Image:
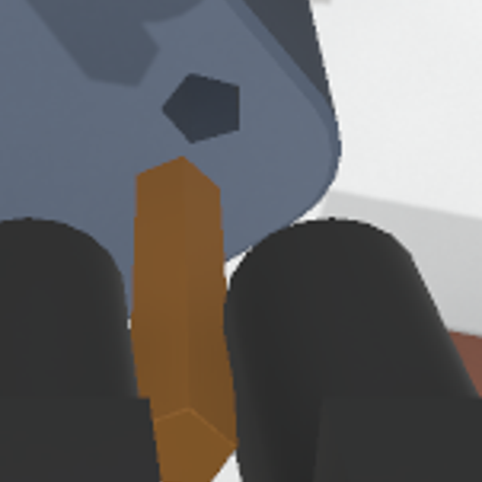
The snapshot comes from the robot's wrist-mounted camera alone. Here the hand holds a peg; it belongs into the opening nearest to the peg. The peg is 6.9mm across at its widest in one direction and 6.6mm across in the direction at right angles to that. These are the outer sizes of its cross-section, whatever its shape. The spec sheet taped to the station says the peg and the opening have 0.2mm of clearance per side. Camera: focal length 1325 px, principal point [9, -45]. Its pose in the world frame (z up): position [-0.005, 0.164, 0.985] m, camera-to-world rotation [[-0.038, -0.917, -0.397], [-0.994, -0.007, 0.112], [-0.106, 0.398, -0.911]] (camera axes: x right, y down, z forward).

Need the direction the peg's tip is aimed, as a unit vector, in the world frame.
[0.00, 0.00, -1.00]
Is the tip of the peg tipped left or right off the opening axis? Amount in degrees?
0.0 deg
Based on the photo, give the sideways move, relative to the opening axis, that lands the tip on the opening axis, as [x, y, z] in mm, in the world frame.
[2.1, -2.5, 0.0]
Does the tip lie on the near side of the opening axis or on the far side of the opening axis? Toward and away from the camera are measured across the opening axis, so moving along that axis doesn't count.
far side
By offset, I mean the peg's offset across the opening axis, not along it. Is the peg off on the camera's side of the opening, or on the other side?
the other side
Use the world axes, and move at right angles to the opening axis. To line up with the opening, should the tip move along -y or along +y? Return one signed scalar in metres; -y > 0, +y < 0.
0.0025
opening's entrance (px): [203, 108]
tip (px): [175, 191]
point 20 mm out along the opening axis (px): [210, 241]
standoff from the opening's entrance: 0.0103 m
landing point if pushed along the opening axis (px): [174, 127]
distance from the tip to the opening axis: 0.0033 m
